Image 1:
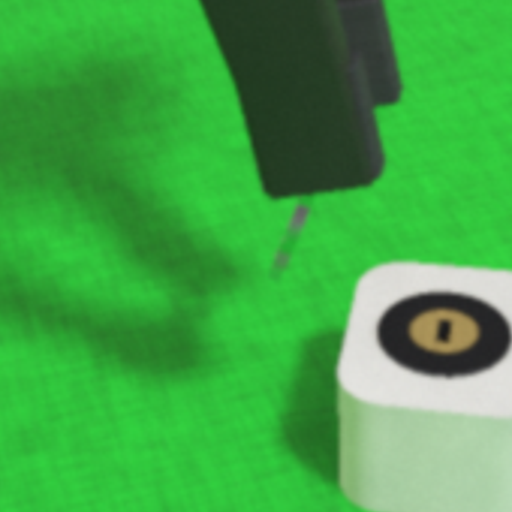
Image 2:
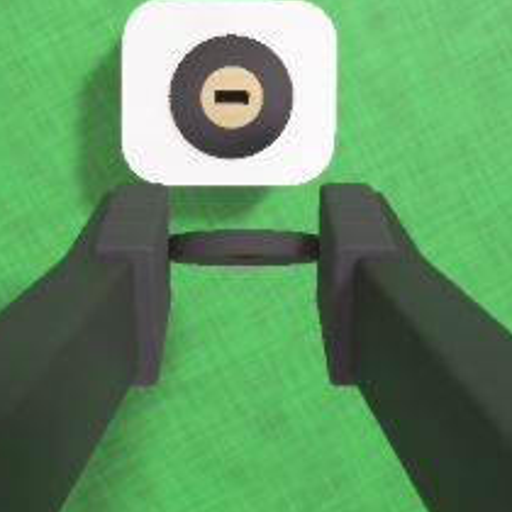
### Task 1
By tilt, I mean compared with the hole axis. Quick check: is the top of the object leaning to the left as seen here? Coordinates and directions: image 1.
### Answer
No.

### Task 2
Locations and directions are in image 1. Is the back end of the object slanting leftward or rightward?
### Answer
It slants rightward.

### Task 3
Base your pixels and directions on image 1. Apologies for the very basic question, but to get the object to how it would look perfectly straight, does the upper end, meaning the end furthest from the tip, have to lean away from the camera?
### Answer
No

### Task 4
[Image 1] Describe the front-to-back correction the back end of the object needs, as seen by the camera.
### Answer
Leaning toward the camera

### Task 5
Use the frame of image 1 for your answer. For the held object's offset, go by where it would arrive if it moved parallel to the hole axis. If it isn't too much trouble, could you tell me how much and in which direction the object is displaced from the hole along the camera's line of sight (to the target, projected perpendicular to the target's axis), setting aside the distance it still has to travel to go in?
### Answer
2.6 mm away from the camera

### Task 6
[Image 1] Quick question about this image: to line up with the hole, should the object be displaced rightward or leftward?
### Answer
It should be displaced rightward.

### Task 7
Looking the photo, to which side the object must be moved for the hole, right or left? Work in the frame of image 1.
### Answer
Right

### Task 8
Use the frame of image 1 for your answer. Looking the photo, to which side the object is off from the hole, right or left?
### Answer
Left
